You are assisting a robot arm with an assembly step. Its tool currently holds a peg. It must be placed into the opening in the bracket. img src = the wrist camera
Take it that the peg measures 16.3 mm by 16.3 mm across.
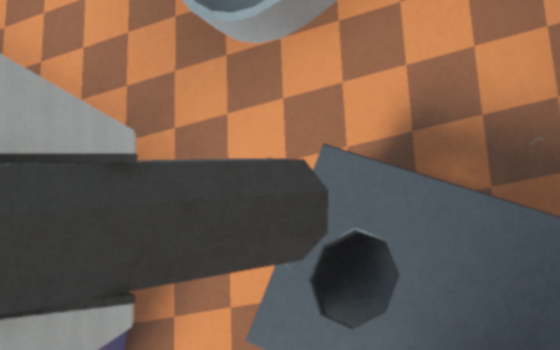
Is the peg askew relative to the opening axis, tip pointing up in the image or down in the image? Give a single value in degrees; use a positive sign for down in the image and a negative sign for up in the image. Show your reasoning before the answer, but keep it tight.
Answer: Tip at [288, 208]
50 mm back along its center line: [35, 232]
If it were straight, that would be at [71, 109]
The difference has a component of 128.2 px down in the image
At about 8.61 px/mm, that's 128.2 / 8.61 = 14.9 mm
Its rear end leans asin(14.9 / 50) = 17° that way, so its tip points up in the image
Final answer: -17

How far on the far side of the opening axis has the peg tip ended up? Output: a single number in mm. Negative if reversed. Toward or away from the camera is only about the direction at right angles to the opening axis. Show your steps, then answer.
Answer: Tip at [288, 208], opening at [353, 277]
Gap along the axis ≈ 42.0 mm
Pushed straight in, it lands at [393, 256]
Its miss has a component of 29.5 px toward the camera
Scale that way ≈ 4.36 px/mm
Offset = 29.5 / 4.36 = 6.8 mm
Final answer: -6.8

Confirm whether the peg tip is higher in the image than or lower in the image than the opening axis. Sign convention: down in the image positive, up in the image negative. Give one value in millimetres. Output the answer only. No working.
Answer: -7.1
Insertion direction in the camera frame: [0.47, 0.27, 0.84]
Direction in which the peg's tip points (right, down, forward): [0.56, -0.01, 0.83]
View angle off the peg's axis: 37°
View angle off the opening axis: 28°
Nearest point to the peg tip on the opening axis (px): [240, 235]
